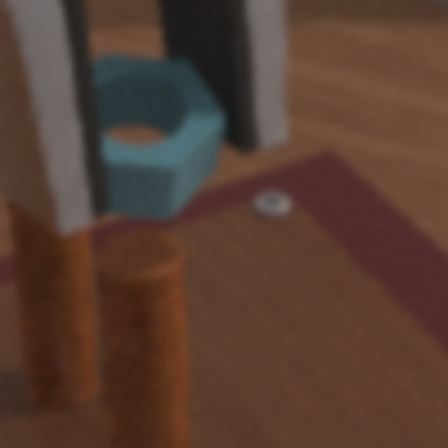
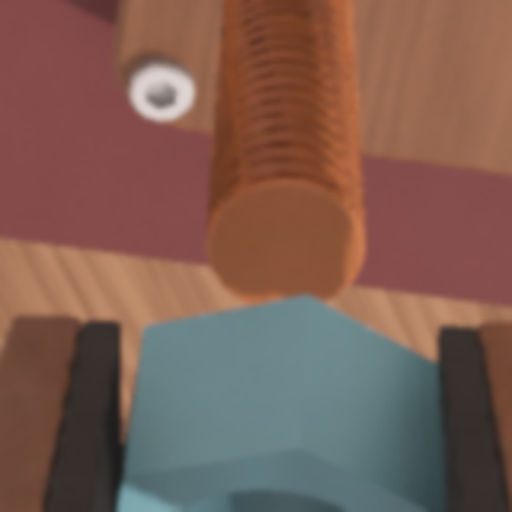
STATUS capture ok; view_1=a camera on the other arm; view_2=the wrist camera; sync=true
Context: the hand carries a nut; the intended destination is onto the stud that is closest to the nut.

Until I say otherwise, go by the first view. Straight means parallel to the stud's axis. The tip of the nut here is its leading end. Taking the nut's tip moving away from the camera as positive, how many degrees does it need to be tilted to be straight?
-16°

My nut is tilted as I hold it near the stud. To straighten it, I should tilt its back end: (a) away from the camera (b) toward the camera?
a

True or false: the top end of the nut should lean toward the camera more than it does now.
False

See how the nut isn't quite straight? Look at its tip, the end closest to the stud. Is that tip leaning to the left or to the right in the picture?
Left

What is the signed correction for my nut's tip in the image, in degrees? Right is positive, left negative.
6°

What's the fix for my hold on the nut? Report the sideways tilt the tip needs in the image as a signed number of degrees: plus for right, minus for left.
6°
